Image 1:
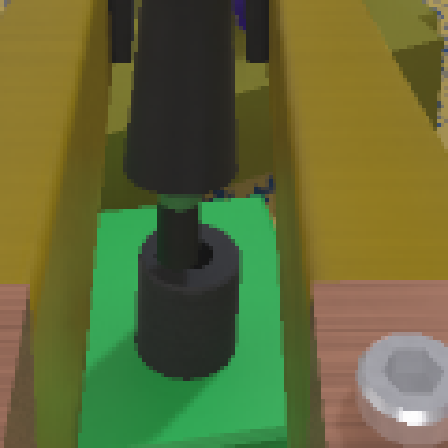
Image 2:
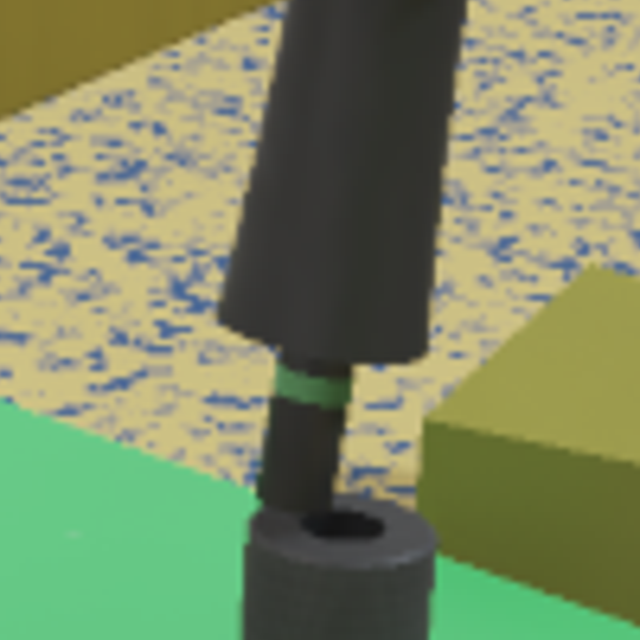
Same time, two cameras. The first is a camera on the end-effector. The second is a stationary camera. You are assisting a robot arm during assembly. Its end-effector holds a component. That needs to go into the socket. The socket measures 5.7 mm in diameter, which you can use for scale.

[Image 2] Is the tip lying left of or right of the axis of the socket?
left
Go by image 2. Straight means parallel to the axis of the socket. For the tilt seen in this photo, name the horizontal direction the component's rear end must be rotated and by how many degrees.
Left, 6°
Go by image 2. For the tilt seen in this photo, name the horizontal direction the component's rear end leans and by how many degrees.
Right, 6°
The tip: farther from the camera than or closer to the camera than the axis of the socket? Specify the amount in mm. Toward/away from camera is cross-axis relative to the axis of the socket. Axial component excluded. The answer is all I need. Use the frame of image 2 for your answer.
closer, 1 mm
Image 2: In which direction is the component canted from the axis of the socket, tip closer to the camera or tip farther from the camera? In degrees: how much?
closer, 6°
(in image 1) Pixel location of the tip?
(177, 258)
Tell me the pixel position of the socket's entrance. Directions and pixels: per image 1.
(190, 253)
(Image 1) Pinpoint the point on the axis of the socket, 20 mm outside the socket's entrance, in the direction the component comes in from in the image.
(197, 106)
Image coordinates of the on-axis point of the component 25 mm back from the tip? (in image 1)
(184, 55)
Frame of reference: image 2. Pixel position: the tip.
(292, 503)
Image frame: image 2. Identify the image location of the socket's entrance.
(342, 525)
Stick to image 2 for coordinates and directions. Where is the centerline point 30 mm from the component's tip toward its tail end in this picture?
(370, 43)
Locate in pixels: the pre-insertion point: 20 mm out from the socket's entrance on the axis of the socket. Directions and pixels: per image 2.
(363, 229)
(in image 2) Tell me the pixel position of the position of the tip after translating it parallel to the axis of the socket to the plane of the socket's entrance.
(291, 526)
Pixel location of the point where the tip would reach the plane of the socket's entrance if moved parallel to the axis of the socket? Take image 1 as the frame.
(176, 270)
